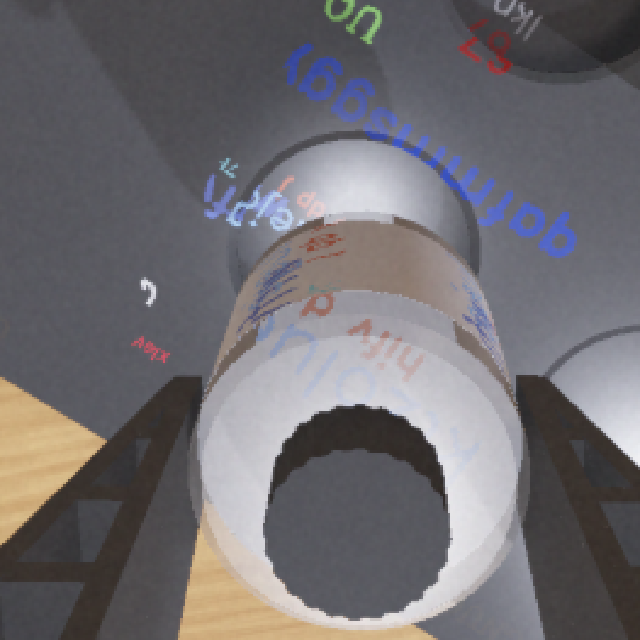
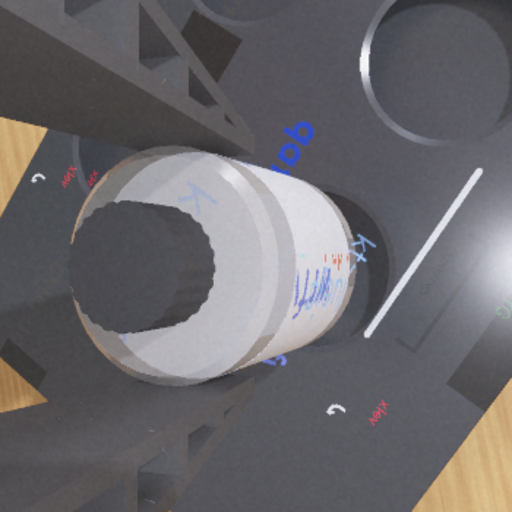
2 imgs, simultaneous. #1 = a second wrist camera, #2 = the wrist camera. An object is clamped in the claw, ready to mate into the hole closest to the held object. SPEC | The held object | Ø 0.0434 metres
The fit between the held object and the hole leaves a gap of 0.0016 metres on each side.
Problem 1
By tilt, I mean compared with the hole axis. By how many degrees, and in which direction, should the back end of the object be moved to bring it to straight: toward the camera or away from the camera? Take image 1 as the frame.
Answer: 2°, away from the camera
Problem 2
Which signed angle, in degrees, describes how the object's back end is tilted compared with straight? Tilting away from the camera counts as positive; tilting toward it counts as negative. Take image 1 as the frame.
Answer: -2°
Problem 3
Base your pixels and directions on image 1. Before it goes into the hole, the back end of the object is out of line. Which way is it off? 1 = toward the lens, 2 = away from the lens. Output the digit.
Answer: 1
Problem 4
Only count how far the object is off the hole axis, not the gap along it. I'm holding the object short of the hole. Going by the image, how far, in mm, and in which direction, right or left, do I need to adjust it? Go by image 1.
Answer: 1.4 mm, left
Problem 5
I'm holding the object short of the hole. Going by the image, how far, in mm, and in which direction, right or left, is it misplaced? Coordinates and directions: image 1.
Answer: 1.4 mm, right
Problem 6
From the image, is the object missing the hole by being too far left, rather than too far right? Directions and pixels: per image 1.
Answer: No
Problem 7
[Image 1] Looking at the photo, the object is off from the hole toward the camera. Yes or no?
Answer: No
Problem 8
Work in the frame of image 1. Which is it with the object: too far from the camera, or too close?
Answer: Too far from the camera, 1.4 mm.
